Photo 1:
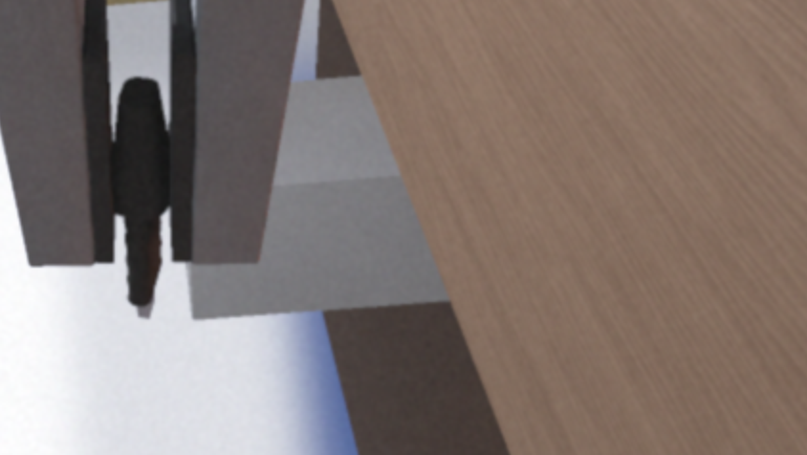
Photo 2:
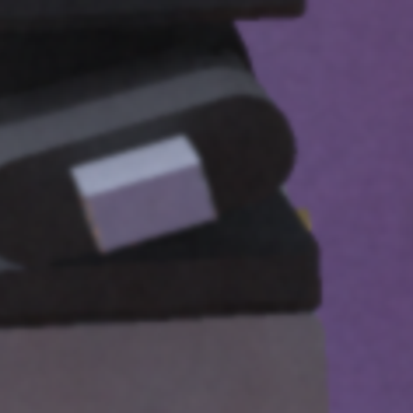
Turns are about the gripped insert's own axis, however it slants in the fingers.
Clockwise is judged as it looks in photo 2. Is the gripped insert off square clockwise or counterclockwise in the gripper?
counterclockwise
